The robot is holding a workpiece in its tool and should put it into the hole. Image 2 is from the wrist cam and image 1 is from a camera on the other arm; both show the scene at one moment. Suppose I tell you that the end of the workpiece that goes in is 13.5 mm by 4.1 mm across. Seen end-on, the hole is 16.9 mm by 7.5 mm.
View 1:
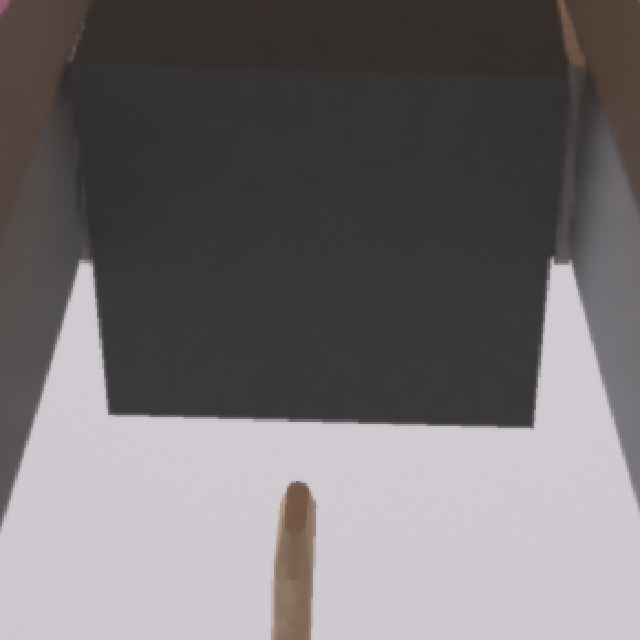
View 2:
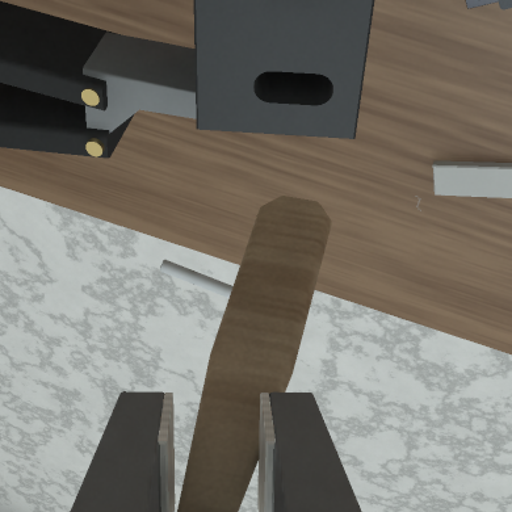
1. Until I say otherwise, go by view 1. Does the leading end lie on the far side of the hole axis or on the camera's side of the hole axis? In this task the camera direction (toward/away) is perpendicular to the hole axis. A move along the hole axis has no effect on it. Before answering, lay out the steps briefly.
View 1: leading end at [296, 506], hole at [273, 253]
View 2: leading end at [299, 203], hole at [293, 88]
Let g be the gap along the axis, d the offset away from view 1's camera, and s the offset to the right in view 1
s ≈ 1.8 mm
In view 1 it looks 27.5 mm out along the axis: 0.74 g - 0.67 d + 0.01 s = 27.5
In view 2 it looks 2.5 mm across the axis (right is positive): 1.0 d + 0.1 s = 2.5
Solving: g = 39.2 mm, d = 2.3 mm
=> Far side
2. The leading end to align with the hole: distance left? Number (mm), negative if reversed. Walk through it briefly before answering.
Leading end at [296, 506], hole at [273, 253]
Gap along the axis ≈ 39.1 mm
Pushed straight in, it lands at [291, 235]
Its miss has a component of 18.9 px right
Scale that way ≈ 10.49 px/mm
Offset = 18.9 / 10.49 = 1.8 mm
=> 1.8
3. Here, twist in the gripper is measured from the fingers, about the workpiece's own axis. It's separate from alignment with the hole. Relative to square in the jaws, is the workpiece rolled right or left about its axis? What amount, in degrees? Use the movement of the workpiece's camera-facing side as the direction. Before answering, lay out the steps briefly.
Across its leading end, its midline runs from [285, 506] to [307, 507]
Square in the fingers, that would run from [285, 506] to [307, 507]
So it's rolled about 0°
=> 0°
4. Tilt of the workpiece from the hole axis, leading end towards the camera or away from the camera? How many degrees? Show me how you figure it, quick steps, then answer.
Leading end at [296, 506]
10 mm back along its center line: [294, 577]
If it were straight, that would be at [297, 565]
The difference has a component of 11.7 px towards the camera
At about 7.6 px/mm, that's 11.7 / 7.6 = 1.5 mm
Its tail end leans asin(1.5 / 10) = 9° that way, so its leading end points away from the camera
=> 9° away
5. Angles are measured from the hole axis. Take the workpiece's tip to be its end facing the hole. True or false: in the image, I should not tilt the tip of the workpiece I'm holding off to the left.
False
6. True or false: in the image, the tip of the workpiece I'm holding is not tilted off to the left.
True
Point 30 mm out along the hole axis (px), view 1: [278, 468]
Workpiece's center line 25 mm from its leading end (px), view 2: [270, 300]
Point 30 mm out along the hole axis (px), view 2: [287, 178]
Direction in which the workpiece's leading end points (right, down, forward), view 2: [0.24, -0.77, 0.59]
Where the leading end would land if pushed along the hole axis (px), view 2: [305, 82]
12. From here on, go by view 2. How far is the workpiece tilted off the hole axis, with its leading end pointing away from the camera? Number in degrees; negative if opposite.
-1
